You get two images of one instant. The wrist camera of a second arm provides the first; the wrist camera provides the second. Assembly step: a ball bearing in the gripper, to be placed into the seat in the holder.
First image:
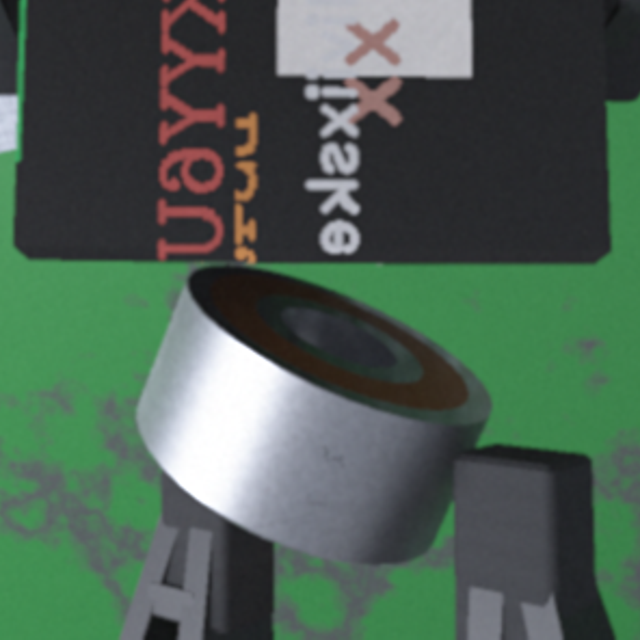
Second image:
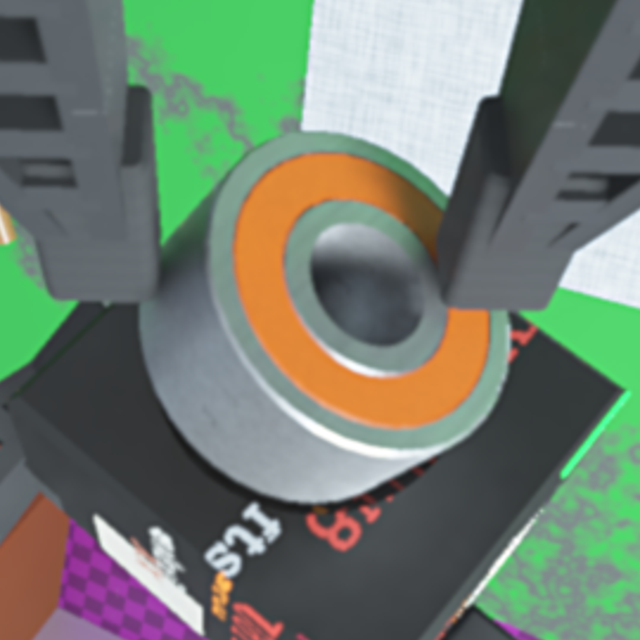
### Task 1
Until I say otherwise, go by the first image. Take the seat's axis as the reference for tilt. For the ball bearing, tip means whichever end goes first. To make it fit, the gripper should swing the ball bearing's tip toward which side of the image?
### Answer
Left
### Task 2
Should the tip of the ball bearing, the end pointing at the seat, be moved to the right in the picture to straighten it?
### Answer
No
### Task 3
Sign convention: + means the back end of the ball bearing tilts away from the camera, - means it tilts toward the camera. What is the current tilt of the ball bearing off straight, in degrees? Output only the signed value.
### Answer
+15
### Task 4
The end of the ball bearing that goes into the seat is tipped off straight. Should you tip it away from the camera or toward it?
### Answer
away
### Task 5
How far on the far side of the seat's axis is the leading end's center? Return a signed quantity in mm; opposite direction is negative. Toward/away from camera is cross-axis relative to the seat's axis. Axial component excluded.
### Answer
-2.4
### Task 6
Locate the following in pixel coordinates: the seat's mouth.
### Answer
x=323, y=263
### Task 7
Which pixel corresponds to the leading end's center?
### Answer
x=339, y=336
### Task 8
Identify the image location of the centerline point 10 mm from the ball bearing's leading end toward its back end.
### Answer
x=301, y=427
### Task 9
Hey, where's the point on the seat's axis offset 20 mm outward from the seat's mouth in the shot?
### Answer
x=323, y=470
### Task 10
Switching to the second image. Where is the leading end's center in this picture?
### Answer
x=289, y=344
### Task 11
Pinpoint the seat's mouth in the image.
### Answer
x=310, y=366
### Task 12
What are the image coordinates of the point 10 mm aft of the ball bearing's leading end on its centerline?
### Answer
x=343, y=303
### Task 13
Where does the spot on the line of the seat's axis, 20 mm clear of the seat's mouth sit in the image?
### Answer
x=327, y=268
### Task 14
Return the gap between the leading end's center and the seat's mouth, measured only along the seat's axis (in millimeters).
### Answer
7.0 mm
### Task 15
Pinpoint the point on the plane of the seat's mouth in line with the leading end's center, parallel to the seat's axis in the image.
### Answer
x=285, y=375
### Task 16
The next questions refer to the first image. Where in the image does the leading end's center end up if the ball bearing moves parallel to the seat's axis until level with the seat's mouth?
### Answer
x=338, y=263
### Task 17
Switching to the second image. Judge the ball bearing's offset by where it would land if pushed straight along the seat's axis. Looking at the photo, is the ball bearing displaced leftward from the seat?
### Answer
Yes
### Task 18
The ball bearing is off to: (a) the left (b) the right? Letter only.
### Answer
a
